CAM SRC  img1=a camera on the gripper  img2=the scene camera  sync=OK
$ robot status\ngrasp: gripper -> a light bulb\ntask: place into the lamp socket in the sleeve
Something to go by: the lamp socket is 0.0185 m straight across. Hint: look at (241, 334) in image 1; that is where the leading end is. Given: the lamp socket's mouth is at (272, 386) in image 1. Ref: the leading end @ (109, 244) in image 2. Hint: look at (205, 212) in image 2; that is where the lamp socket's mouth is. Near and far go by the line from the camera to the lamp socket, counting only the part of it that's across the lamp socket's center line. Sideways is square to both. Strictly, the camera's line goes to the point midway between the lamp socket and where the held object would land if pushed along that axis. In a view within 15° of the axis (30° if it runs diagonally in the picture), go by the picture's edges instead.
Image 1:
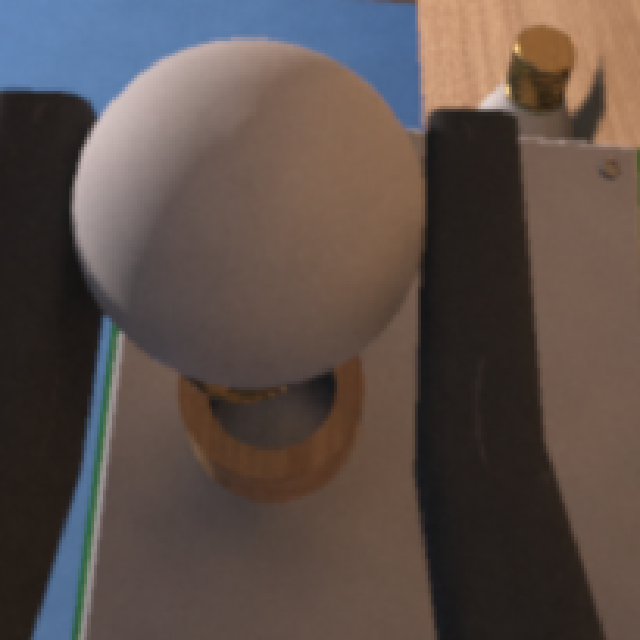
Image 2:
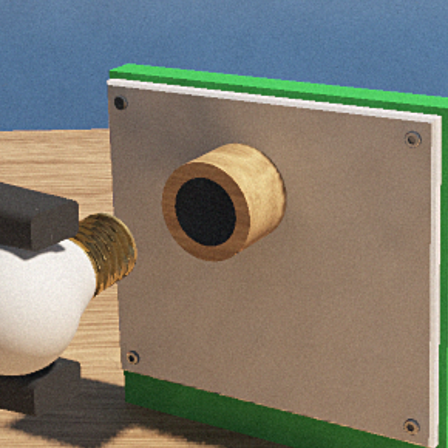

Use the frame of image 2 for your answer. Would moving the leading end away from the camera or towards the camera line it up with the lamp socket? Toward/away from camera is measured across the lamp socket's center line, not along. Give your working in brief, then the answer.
Image 2: leading end at (109, 244), lamp socket at (205, 212)
Image 1: leading end at (241, 334), lamp socket at (272, 386)
Let g be the gap along the axis, d the offset away from image 2's camera, and s the offset downward in image 2
s ≈ -4.1 mm
In image 2 it looks 23.4 mm out along the axis: 0.6 g + 0.8 d + 0.01 s = 23.4
In image 1 it looks 6.3 mm out along the axis: 0.27 g - 0.88 d + 0.38 s = 6.3
Solving: g = 36.2 mm, d = 2.2 mm
Answer: towards

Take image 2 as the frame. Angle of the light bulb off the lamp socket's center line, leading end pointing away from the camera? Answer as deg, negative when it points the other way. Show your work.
If it were straight, the light bulb would be seen about 41° from end-on
It's seen about 44° from end-on
Its back end leans 44 - 41 = 3° away from the camera, so its leading end points towards the camera
Answer: -3

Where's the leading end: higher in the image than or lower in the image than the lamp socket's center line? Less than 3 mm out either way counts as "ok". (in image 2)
higher

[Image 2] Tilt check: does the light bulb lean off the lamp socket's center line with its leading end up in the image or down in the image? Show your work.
Leading end at (109, 244)
30 mm back along its center line: (29, 295)
If it were straight, that would be at (30, 286)
The difference has a component of 7.7 px down in the image
At about 4.57 px/mm, that's 7.7 / 4.57 = 1.7 mm
Its back end leans asin(1.7 / 30) = 3° that way, so its leading end points up in the image
Answer: up
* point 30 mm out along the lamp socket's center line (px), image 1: (267, 320)
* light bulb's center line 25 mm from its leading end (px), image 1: (250, 258)
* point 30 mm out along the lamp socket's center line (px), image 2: (139, 248)
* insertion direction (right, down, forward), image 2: [0.56, -0.22, 0.80]
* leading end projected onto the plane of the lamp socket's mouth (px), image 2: (191, 200)
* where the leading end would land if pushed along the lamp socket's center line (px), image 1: (253, 413)
